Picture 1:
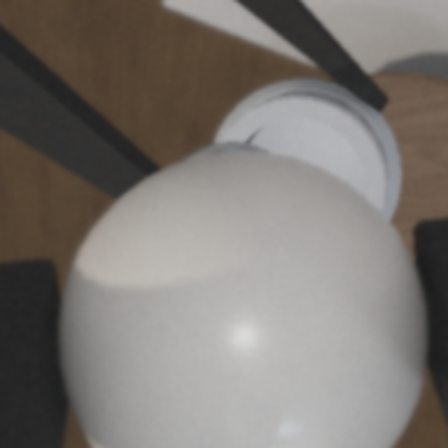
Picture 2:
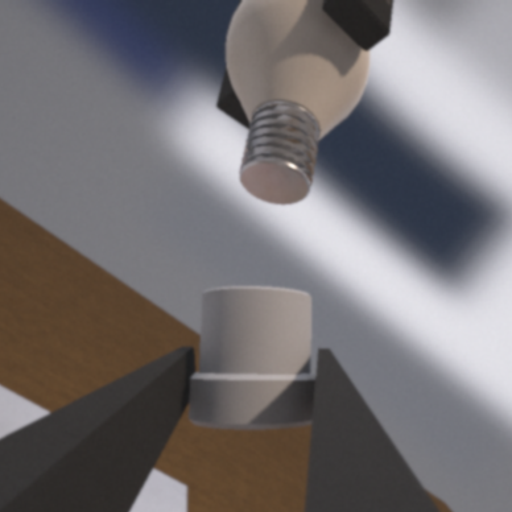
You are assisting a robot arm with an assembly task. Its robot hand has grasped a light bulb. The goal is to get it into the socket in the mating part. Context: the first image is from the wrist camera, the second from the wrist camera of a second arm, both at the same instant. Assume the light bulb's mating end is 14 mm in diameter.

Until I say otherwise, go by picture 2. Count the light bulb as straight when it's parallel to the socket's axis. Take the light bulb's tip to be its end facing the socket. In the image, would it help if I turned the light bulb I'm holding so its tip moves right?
Yes
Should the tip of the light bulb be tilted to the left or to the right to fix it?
The tip should be tilted to the right.
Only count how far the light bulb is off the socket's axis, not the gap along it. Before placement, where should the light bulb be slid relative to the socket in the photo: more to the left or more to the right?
It should be slid more to the left.
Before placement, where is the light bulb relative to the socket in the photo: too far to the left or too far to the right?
It's too far to the right.
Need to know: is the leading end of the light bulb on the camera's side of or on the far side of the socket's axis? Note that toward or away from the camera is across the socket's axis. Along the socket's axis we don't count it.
Camera's side
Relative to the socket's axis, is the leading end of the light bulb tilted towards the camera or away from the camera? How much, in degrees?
14° towards
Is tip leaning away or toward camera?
toward
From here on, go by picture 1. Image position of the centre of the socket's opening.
[296, 187]
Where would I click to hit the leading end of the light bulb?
[231, 204]
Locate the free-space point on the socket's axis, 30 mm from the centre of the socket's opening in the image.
[277, 215]
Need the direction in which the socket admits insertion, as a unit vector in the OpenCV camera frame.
[0.05, -0.09, 0.99]
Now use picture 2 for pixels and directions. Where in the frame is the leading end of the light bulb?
[274, 185]
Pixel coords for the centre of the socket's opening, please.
[257, 294]
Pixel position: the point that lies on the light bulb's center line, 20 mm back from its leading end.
[290, 102]
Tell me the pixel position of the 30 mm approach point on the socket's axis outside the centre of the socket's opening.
[261, 145]
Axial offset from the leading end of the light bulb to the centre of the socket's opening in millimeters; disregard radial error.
20.2 mm
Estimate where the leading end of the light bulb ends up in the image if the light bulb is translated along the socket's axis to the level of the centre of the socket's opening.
[272, 291]
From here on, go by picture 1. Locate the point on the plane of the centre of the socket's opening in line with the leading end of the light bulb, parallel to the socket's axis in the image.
[249, 186]
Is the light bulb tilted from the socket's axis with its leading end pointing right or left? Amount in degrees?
8° left
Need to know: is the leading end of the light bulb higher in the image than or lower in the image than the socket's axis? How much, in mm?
0.0 mm
